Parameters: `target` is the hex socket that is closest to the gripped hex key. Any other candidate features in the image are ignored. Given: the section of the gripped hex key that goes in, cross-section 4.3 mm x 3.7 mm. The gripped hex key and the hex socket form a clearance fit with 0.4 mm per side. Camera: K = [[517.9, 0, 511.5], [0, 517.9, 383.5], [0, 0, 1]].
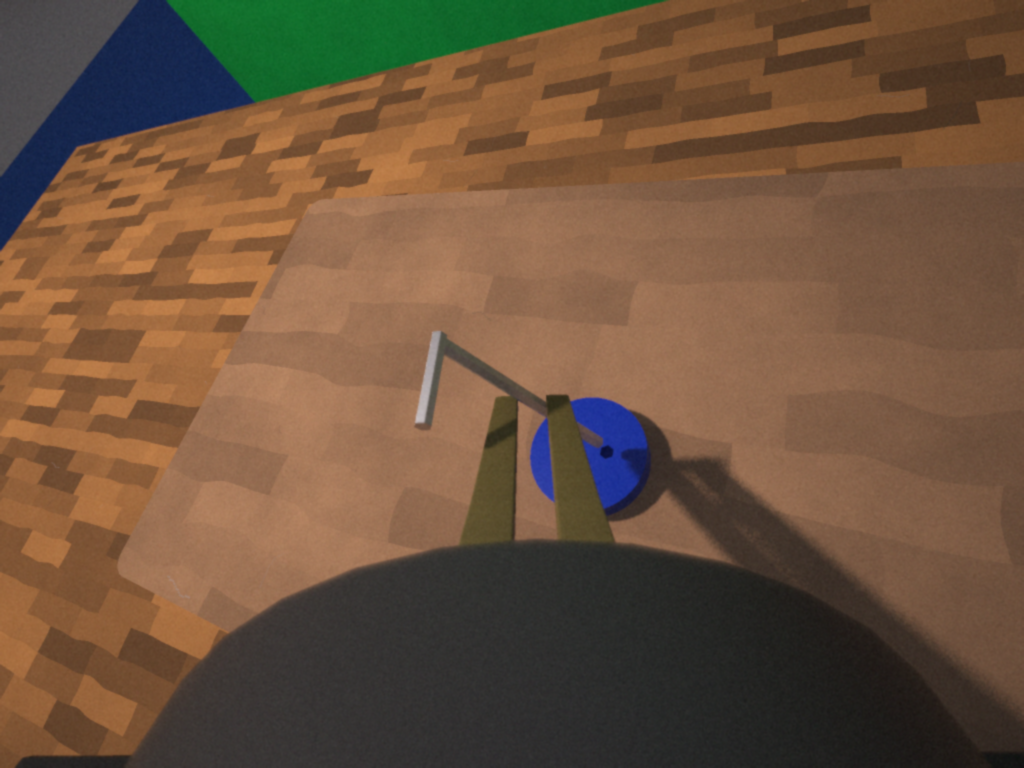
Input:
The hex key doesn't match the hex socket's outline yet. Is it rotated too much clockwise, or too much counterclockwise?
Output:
It's rotated too much counterclockwise.
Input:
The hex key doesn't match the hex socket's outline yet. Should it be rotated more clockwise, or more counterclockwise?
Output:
It should be rotated more clockwise.
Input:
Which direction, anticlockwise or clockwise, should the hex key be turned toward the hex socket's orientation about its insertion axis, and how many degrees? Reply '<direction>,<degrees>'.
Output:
clockwise,17
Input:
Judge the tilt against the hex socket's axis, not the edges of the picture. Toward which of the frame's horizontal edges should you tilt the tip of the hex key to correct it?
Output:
Toward the top edge
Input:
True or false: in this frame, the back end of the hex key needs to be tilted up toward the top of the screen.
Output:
False
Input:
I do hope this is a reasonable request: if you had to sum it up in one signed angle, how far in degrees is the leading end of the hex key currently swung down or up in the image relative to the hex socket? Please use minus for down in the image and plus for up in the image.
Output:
-7°
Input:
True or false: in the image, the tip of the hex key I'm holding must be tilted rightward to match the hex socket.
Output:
False
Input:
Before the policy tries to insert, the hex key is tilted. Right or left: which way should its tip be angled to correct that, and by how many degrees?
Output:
Left, 22 degrees
